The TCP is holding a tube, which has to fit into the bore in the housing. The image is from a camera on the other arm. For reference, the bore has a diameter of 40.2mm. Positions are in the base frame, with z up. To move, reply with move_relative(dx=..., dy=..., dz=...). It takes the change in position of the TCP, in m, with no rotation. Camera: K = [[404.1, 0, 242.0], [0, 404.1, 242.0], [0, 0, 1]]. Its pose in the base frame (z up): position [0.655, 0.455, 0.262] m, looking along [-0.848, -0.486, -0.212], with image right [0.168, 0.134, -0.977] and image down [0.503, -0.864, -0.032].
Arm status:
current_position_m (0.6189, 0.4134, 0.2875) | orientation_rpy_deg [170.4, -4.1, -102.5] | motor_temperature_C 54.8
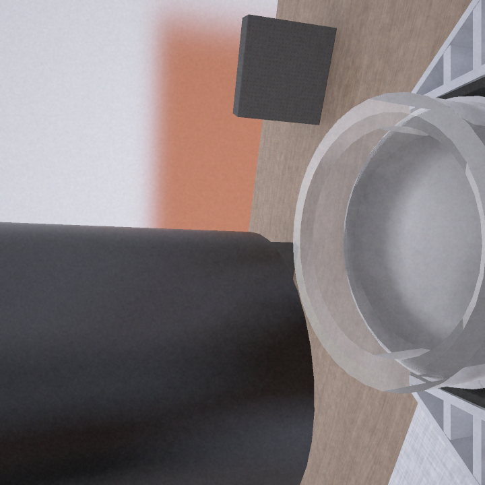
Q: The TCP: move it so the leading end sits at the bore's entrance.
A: move_relative(dx=-0.0134, dy=0.0135, dz=-0.0222)

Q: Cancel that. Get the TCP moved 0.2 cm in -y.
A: move_relative(dx=0.0000, dy=-0.0020, dz=0.0000)
